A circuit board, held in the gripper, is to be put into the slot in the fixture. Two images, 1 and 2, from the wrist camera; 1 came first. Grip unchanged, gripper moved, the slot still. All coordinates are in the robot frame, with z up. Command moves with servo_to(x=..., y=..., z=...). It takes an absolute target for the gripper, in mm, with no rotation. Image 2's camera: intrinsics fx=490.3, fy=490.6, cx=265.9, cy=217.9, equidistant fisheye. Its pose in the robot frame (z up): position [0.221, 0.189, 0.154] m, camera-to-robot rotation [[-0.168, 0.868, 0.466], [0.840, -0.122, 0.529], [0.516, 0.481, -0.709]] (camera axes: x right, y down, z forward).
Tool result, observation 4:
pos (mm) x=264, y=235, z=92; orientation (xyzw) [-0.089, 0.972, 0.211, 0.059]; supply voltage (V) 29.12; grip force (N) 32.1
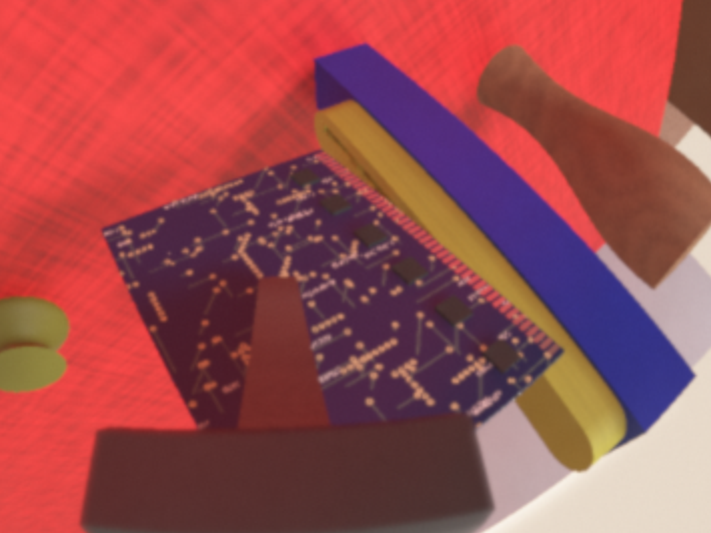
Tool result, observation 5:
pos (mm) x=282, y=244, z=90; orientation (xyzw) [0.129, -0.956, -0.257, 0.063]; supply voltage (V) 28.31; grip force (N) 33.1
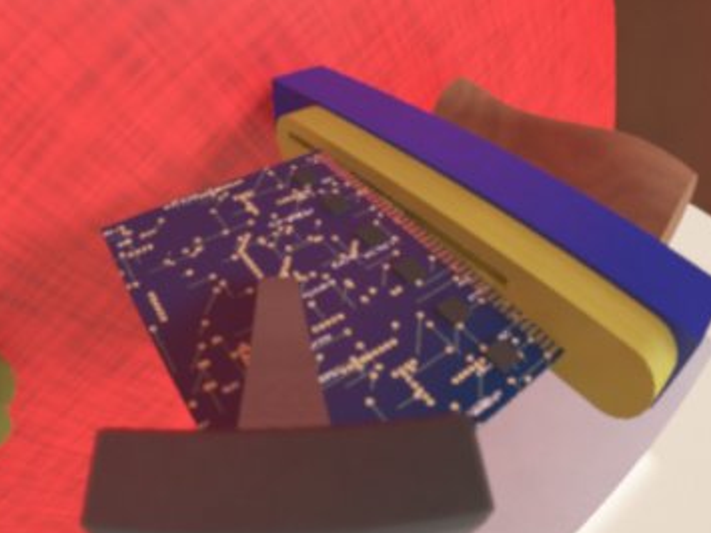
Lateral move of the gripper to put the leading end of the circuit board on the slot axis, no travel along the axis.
servo_to(x=283, y=244, z=69)
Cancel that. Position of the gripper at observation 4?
x=264, y=235, z=92
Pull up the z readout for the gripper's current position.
90 mm
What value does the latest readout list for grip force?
33.1 N
